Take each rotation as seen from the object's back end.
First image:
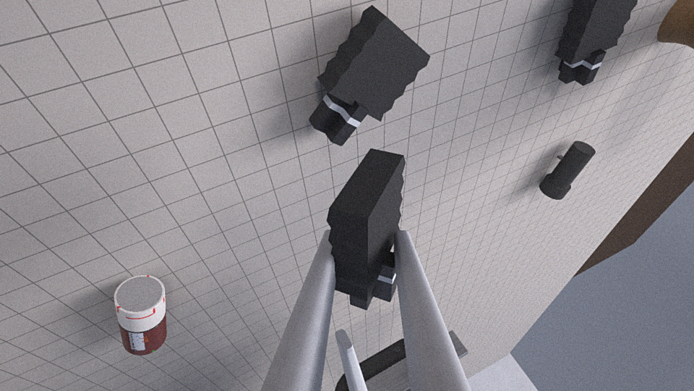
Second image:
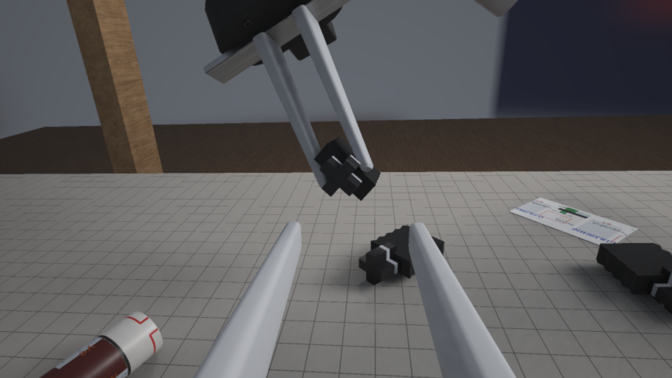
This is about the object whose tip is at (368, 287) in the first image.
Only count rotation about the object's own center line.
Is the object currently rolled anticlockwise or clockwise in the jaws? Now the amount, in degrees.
Clockwise, 21 deg
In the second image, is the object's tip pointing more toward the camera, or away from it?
Toward
